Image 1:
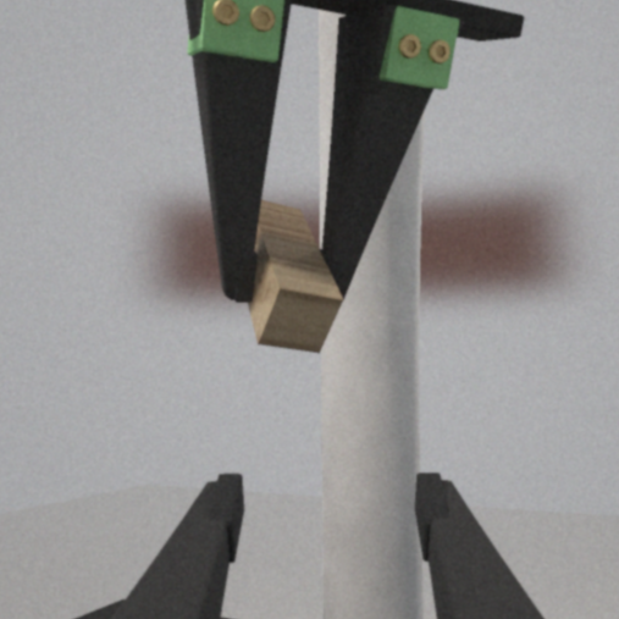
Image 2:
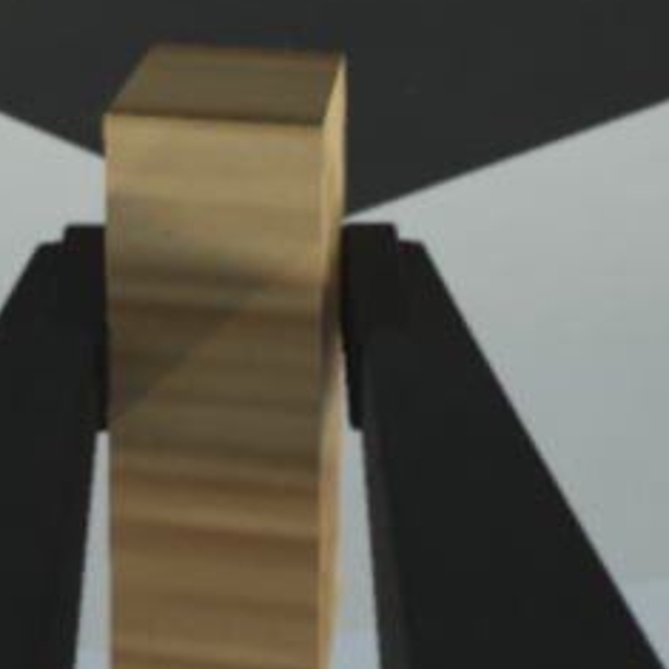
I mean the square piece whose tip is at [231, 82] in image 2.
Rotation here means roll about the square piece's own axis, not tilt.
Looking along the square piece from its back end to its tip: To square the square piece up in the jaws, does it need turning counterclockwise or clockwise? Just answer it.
Clockwise

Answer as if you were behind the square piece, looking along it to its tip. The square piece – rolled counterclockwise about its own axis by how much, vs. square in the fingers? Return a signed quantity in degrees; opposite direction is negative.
10

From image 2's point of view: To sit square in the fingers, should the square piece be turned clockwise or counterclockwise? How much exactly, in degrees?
10° counterclockwise

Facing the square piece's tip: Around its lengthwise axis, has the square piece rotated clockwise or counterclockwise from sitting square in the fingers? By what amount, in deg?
10° clockwise
